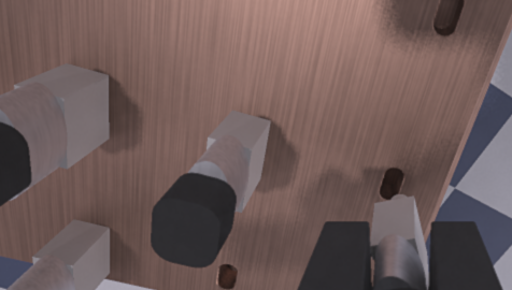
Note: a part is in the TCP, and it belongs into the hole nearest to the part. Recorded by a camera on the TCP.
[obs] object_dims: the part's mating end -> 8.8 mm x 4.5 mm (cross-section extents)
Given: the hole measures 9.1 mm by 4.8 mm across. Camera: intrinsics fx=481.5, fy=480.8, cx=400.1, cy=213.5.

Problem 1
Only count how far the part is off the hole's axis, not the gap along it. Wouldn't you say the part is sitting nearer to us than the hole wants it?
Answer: No
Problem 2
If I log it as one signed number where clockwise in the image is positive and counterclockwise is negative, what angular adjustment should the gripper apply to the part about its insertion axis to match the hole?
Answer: 29°
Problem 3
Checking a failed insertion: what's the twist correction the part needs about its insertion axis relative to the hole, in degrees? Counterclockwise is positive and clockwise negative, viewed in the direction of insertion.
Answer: -29°
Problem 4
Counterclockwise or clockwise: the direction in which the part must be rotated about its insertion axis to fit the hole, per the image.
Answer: clockwise
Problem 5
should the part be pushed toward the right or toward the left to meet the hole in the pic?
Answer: toward the left
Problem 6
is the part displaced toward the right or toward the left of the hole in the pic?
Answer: toward the right
